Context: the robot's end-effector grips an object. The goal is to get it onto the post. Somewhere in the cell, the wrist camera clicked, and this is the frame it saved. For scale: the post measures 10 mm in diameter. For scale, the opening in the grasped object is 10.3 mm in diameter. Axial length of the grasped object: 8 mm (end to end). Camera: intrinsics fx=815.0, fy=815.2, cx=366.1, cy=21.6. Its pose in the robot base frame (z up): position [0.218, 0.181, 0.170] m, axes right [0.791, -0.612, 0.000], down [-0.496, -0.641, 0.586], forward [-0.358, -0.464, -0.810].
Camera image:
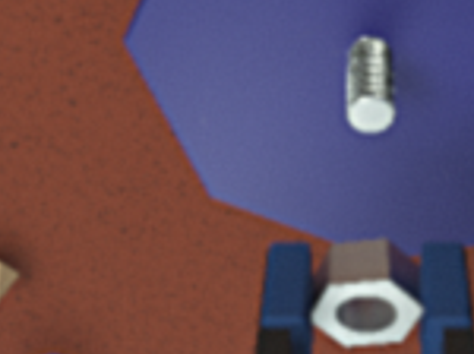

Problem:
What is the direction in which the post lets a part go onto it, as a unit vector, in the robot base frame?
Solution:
[0.00, 0.00, -1.00]

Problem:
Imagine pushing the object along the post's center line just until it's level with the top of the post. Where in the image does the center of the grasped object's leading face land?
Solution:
(366, 113)

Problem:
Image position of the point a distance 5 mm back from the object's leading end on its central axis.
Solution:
(366, 295)

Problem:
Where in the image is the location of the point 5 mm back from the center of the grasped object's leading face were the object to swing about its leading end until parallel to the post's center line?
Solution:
(366, 295)

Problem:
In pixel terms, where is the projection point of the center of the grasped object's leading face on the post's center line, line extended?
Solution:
(371, 272)

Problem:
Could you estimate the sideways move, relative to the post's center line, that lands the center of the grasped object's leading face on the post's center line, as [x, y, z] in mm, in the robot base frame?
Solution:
[0.4, -1.0, 0.0]

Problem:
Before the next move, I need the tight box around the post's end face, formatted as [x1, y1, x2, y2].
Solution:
[347, 98, 393, 132]

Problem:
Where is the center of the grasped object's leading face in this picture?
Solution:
(366, 270)

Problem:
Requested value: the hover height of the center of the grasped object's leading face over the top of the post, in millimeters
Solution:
39.0 mm

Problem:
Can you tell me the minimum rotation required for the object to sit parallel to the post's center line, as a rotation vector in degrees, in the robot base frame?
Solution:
[0, 0, 0]

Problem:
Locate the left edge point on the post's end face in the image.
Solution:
(347, 115)

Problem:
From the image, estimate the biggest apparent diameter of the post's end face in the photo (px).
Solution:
46 px

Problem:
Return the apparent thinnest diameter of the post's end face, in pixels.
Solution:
34 px

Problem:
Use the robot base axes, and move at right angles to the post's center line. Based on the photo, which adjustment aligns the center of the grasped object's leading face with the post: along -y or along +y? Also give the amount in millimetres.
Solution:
-y, 1.0 mm
